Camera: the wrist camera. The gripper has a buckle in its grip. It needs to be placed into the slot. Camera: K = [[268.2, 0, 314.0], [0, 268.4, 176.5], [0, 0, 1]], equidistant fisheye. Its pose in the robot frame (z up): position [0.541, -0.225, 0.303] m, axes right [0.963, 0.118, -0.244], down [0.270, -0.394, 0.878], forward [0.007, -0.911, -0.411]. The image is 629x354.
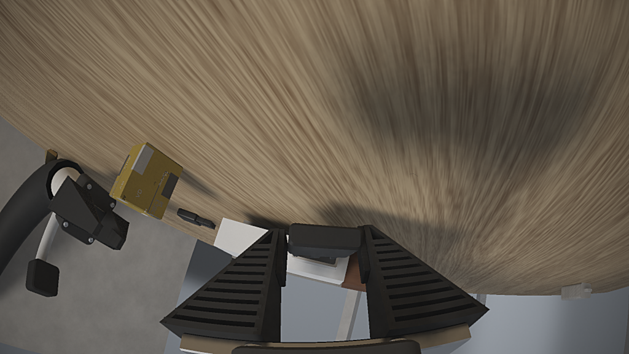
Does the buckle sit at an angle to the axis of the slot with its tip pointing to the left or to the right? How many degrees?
8° left
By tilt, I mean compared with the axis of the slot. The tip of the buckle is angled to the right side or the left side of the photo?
It is angled to the left side.
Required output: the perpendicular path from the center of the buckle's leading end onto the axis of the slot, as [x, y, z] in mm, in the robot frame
[-0.3, 0.0, -1.8]
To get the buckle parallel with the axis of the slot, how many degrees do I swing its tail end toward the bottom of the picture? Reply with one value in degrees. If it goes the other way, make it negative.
-1
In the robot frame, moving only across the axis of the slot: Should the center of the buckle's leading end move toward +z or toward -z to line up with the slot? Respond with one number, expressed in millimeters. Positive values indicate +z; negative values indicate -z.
-1.8
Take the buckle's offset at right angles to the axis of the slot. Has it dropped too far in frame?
Yes
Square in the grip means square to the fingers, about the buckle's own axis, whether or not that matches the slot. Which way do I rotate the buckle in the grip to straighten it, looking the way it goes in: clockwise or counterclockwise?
counterclockwise
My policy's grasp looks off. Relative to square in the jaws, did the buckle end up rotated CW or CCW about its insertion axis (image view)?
CW
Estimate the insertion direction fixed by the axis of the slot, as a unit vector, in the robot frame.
[0.16, -0.99, 0.00]
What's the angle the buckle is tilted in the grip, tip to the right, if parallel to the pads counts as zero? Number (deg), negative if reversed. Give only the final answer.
-8
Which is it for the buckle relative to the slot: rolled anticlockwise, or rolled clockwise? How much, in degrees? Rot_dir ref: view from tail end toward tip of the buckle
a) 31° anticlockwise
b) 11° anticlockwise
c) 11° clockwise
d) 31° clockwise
b
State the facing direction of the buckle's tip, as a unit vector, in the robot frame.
[0.01, -1.00, 0.02]
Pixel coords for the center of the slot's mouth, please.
[315, 255]
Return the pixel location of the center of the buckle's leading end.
[314, 252]
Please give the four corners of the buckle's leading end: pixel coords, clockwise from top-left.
[294, 245], [334, 248], [334, 259], [293, 256]
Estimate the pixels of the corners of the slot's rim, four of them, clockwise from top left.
[297, 244], [337, 254], [334, 265], [294, 255]
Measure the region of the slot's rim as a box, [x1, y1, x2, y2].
[294, 244, 337, 265]
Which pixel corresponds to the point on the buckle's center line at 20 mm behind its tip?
[319, 245]
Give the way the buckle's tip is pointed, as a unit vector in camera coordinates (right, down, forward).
[-0.11, 0.41, 0.90]
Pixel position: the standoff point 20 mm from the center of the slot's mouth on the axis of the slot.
[314, 248]
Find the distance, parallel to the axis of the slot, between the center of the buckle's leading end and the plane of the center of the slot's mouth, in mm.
Hard to tell from nearly end-on: roughly 8 to 24 mm. A look from the side would settle it.
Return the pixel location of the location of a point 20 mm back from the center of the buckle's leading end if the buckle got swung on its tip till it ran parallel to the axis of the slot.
[312, 245]
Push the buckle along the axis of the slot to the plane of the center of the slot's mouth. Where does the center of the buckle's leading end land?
[315, 258]
